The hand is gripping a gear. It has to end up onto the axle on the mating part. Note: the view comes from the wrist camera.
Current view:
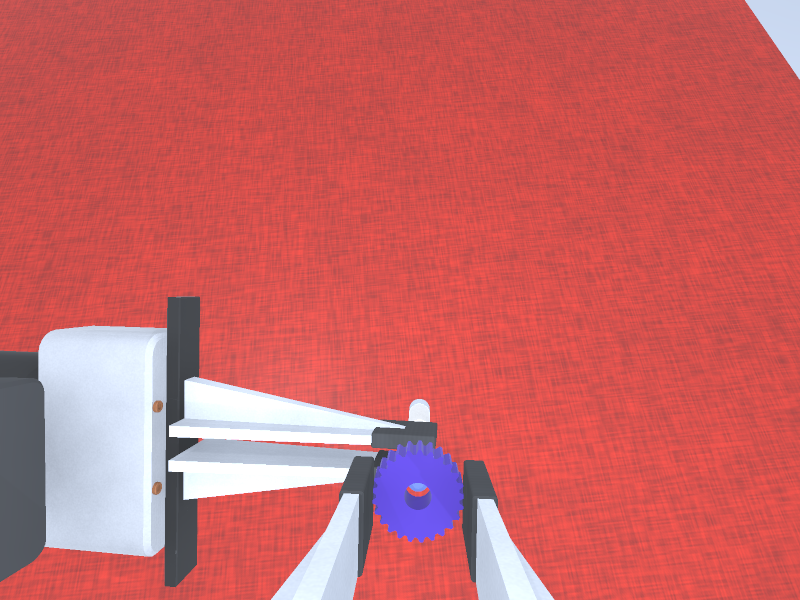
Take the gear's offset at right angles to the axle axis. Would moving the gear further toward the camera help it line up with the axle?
No
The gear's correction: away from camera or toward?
Away from the camera.
